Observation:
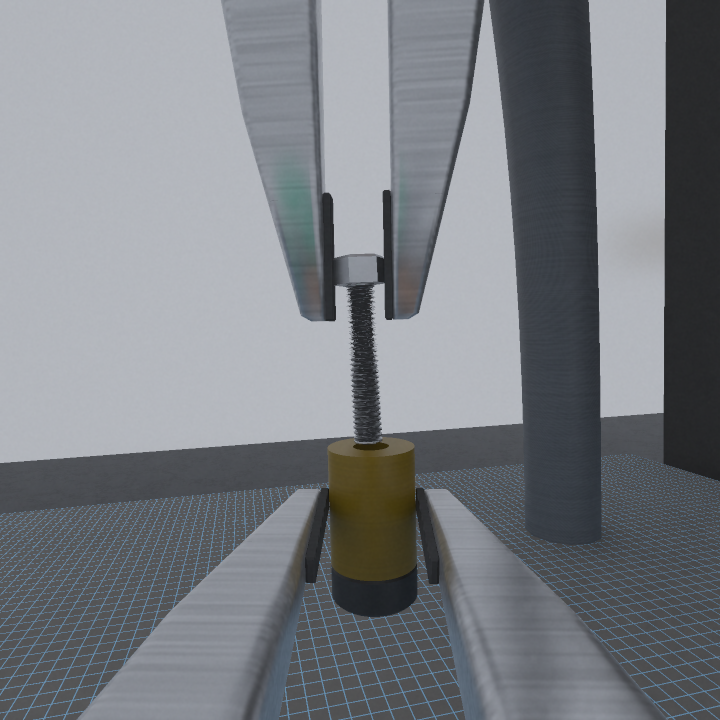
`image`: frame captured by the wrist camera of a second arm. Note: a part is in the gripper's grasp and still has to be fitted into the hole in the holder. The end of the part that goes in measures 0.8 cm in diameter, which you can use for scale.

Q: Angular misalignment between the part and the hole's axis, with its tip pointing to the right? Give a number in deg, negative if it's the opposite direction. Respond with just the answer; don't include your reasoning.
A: 1

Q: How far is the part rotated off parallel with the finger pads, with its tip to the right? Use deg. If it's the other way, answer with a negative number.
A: 2

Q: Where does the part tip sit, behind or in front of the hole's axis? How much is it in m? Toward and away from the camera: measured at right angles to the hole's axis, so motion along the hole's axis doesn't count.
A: 0.004 m behind

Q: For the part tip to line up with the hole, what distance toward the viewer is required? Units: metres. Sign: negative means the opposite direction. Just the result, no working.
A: 0.004

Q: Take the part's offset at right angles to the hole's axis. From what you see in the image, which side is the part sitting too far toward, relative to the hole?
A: The left
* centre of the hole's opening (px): (370, 446)
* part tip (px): (368, 441)
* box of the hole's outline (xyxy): [352, 442, 388, 450]
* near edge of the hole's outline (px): (371, 450)
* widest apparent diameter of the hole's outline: 36 px
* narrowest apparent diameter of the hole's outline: 8 px
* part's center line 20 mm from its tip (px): (364, 367)
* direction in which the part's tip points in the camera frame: [0.05, 1.00, 0.07]
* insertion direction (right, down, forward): [0.03, 1.00, 0.06]

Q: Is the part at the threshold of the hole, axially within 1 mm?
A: yes
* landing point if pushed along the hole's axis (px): (368, 442)
